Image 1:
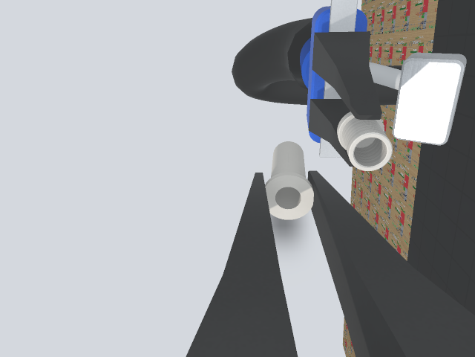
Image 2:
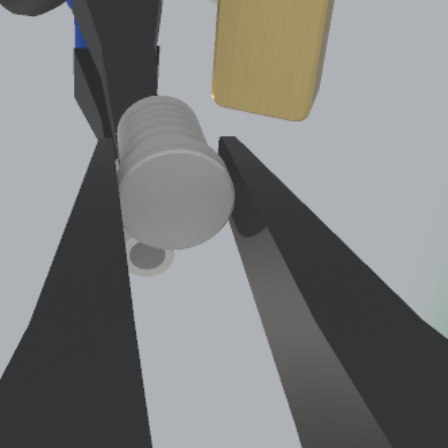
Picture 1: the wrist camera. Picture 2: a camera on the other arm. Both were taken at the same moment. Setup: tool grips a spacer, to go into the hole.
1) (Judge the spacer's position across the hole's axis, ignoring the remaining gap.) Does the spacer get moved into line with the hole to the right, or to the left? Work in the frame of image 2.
right
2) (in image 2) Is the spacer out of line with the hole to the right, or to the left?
left
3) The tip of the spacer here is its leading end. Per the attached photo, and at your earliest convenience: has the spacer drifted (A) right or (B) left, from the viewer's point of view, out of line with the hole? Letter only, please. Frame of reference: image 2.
B
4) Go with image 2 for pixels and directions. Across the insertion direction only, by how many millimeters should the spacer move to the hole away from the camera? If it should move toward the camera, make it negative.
-29.2 mm
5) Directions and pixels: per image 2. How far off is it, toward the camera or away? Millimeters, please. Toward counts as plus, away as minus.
-29.2 mm
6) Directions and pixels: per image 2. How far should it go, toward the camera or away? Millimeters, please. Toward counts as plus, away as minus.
+29.2 mm
